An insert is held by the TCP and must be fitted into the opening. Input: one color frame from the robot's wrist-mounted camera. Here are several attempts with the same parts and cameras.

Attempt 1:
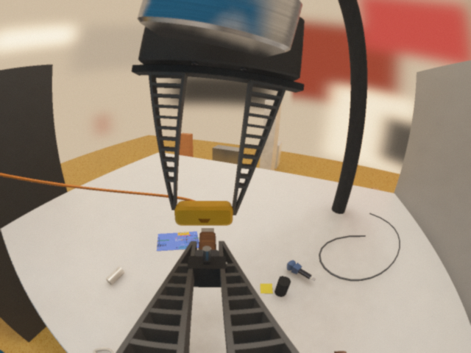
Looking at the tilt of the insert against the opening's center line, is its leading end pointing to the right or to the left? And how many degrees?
left, 1°
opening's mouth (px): [204, 220]
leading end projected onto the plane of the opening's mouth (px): [208, 219]

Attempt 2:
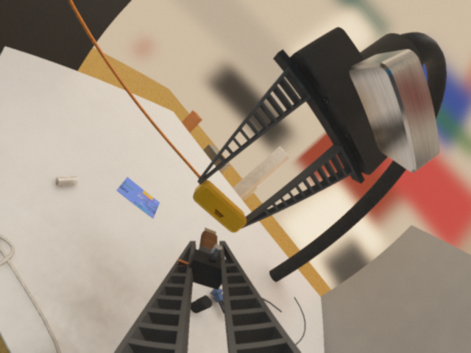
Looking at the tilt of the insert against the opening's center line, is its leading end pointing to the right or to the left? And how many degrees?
right, 2°
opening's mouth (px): [218, 214]
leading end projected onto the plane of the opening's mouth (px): [209, 222]

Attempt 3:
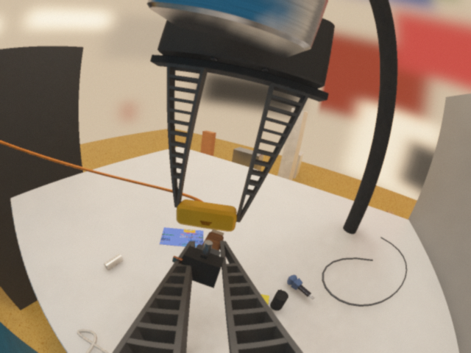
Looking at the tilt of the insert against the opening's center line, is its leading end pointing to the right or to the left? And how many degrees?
right, 7°
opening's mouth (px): [205, 223]
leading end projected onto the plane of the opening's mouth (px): [219, 226]

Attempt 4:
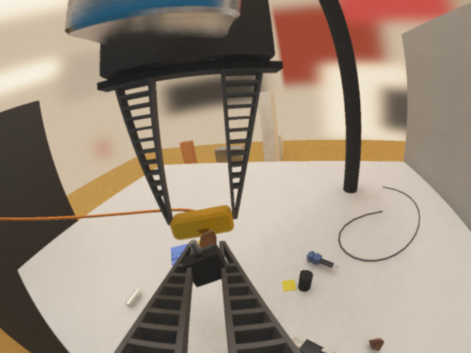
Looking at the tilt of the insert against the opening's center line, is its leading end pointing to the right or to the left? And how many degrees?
right, 1°
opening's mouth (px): [203, 231]
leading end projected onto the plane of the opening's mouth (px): [208, 231]

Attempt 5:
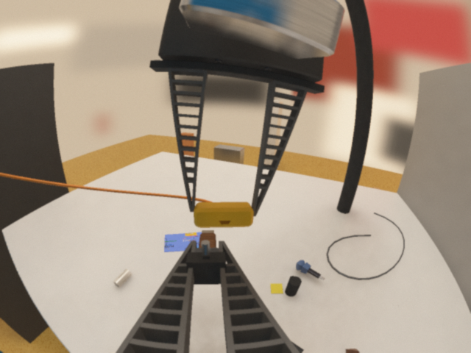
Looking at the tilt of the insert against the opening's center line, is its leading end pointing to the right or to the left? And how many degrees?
0°
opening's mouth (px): [224, 222]
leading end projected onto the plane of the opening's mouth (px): [208, 223]

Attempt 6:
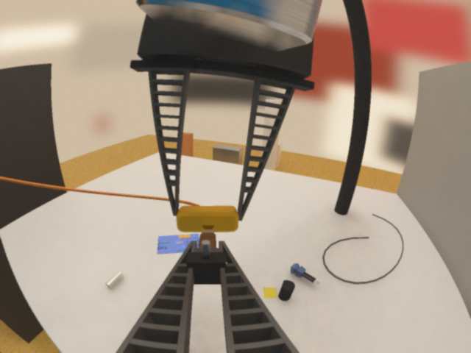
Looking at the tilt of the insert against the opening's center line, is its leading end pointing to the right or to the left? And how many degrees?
0°
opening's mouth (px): [208, 227]
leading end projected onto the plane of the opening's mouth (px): [208, 227]

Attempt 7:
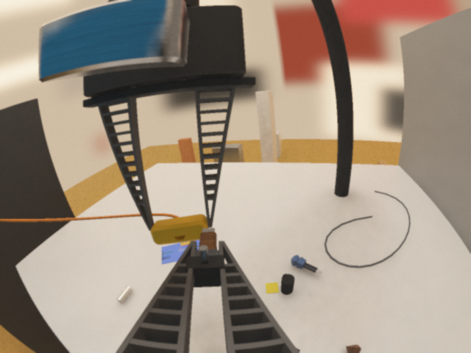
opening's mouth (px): [179, 237]
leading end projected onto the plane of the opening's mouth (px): [209, 222]

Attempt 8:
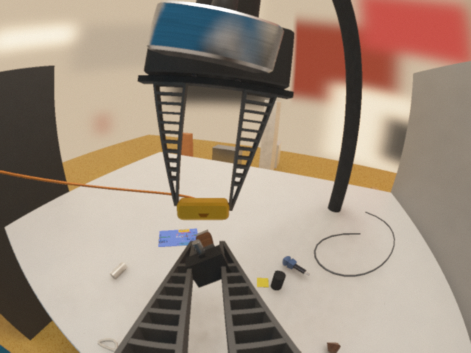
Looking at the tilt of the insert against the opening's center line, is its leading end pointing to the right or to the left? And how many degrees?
left, 6°
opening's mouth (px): [203, 215]
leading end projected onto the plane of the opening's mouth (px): [204, 213]
